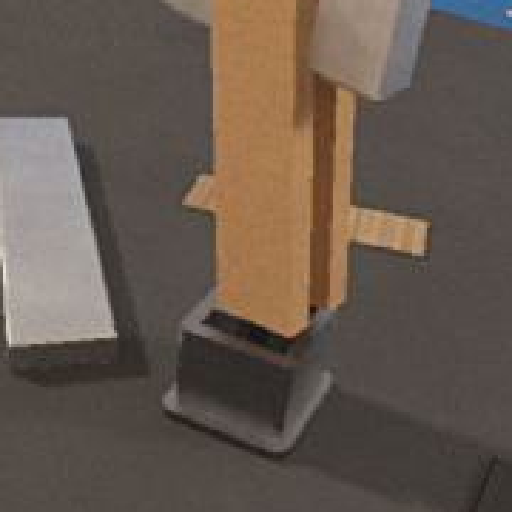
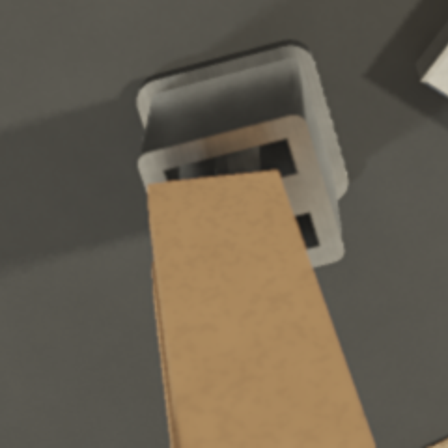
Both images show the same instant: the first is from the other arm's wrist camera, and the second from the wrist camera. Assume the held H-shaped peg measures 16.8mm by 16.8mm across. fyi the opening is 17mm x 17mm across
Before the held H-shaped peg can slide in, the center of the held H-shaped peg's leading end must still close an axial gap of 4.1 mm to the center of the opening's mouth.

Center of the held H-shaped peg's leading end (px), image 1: (282, 303)
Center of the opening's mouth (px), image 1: (261, 315)
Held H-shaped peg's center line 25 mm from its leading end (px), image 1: (283, 179)
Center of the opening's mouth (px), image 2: (242, 208)
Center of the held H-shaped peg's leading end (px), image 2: (215, 233)
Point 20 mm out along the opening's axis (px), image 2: (240, 300)
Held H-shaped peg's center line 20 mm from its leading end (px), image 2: (237, 331)
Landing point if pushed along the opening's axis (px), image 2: (216, 217)
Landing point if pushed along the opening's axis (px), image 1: (279, 321)
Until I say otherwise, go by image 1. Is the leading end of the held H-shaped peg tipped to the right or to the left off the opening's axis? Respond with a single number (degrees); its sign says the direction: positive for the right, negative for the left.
7
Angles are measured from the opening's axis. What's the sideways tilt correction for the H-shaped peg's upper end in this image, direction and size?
Right, 7°
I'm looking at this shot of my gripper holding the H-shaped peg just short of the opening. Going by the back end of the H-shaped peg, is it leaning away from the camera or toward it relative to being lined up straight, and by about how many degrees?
Away from the camera, 6°
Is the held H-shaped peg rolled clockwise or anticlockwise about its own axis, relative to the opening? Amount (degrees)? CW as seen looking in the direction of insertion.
15 degrees clockwise
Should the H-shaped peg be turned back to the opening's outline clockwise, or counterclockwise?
counterclockwise
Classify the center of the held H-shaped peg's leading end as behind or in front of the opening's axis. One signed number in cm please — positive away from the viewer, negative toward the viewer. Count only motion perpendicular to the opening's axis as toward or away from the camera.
-0.11
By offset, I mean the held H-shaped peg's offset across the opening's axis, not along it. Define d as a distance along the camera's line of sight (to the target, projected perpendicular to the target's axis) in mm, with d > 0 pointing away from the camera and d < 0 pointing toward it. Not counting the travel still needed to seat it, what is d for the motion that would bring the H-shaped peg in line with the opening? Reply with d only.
1.1
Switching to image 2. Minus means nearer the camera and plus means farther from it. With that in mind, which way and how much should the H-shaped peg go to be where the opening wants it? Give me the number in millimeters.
-1.4 mm
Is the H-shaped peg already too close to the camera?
No
